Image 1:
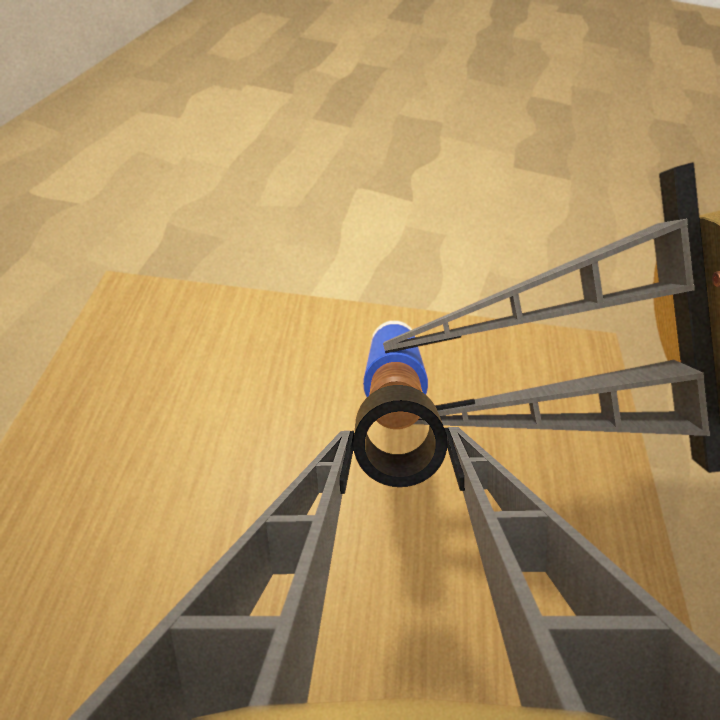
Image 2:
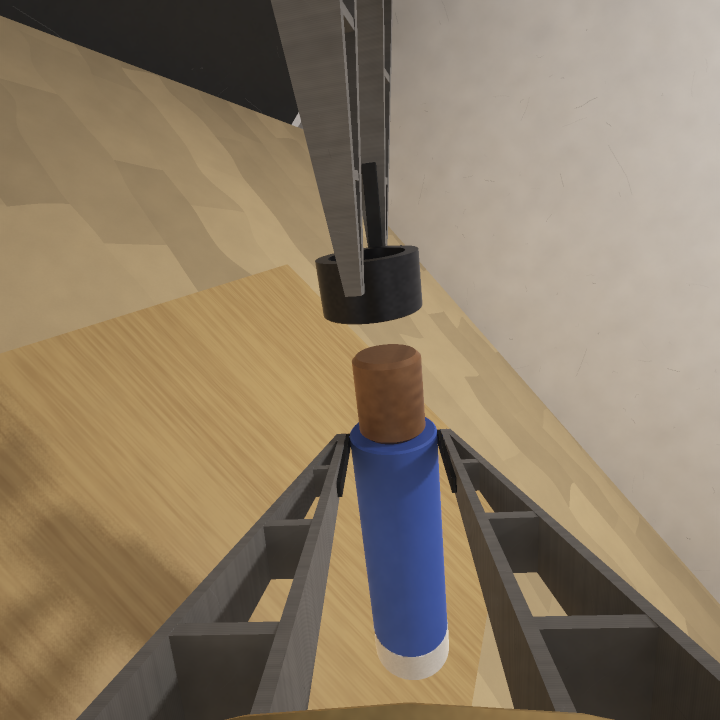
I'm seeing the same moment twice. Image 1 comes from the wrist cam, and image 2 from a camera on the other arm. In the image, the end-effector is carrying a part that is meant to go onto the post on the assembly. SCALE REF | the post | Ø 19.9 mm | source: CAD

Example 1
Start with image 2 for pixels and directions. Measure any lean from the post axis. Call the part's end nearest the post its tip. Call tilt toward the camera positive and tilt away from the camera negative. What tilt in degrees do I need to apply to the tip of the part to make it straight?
+2°
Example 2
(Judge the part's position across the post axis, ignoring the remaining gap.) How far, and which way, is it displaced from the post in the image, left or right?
2.5 mm left
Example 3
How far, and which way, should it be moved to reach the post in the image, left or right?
2.5 mm right
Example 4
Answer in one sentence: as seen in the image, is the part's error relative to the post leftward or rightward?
Its error is leftward.
